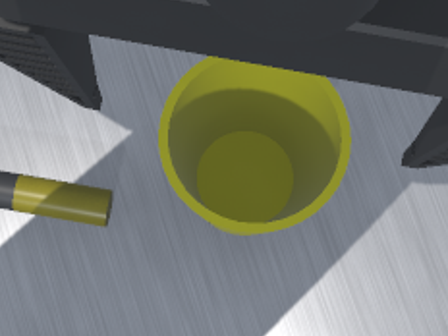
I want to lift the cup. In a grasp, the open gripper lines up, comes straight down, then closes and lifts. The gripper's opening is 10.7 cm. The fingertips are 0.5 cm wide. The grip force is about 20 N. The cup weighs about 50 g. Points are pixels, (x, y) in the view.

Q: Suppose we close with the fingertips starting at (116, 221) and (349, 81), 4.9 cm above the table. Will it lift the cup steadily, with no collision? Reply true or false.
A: true
